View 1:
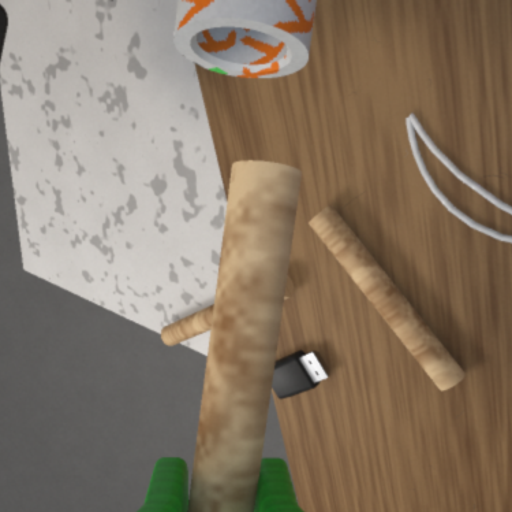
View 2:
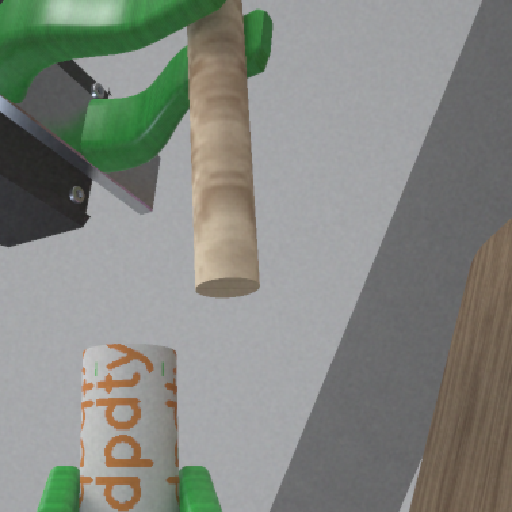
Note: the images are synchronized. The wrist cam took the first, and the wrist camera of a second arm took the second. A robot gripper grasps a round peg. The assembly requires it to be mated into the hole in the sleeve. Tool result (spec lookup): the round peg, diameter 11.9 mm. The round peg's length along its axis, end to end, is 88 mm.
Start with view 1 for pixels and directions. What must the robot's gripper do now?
Shift the round peg 6.2 mm left and 18.4 mm towards the camera. Then push it straight in.

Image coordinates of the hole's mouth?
[240, 51]

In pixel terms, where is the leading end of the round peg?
[266, 169]

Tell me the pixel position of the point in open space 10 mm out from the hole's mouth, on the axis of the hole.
[231, 128]

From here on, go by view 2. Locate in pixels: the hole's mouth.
[129, 353]

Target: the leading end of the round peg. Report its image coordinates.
[227, 288]

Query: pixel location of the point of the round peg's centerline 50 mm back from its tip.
[216, 61]

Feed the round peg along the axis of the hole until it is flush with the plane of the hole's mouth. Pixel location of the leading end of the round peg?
[230, 346]

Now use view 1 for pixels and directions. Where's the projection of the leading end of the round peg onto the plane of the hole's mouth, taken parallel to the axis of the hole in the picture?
[275, 102]
